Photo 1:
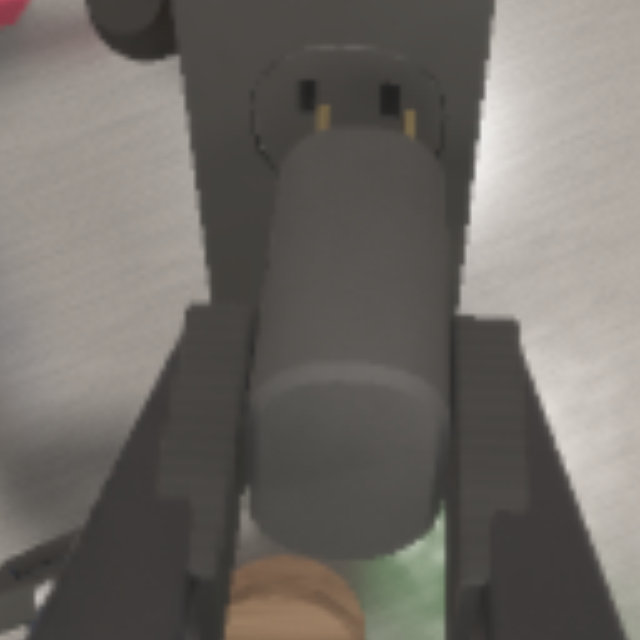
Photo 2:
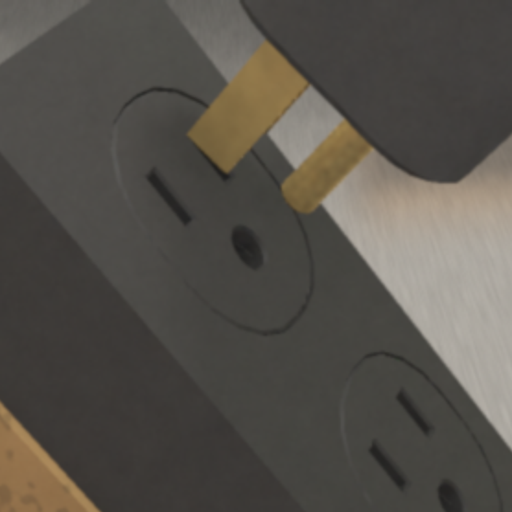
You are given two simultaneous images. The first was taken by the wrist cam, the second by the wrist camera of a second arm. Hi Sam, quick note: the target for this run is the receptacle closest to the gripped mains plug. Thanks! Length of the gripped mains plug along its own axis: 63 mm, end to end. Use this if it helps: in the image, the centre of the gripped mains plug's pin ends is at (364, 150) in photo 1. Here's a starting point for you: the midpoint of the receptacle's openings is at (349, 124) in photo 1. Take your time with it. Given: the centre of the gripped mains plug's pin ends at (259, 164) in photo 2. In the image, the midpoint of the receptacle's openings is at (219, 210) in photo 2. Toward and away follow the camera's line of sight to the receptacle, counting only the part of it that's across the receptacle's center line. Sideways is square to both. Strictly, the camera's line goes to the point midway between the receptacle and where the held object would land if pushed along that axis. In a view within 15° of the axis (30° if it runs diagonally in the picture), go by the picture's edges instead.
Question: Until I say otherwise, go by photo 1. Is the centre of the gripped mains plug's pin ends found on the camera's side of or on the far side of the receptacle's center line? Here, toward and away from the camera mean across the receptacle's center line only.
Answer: Camera's side

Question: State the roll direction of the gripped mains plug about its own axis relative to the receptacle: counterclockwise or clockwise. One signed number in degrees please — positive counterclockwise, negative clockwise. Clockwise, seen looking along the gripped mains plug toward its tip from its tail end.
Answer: -1.4
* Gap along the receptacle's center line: 6.6 mm
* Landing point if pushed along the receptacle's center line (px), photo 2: (221, 193)

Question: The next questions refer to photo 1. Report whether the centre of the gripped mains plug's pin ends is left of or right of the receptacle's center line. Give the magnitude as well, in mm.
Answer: Right, 2.6 mm

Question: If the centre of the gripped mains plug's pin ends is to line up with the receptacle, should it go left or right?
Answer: Left
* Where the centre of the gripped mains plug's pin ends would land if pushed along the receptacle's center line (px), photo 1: (365, 119)
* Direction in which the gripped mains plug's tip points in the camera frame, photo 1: [-0.02, -0.64, 0.77]
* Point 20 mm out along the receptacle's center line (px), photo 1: (343, 219)
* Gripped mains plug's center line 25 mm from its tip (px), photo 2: (400, 10)
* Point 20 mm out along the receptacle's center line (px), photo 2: (342, 118)
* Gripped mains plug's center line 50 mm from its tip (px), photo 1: (350, 393)

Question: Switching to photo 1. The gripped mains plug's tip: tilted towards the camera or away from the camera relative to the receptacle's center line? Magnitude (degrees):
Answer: Away, 9.3 degrees

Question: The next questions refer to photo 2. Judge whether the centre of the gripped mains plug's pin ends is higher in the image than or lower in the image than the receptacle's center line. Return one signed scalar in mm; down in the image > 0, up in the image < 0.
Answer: -1.4

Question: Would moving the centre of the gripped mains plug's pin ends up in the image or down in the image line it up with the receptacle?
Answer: Down

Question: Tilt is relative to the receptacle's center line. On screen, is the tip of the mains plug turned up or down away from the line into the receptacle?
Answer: down
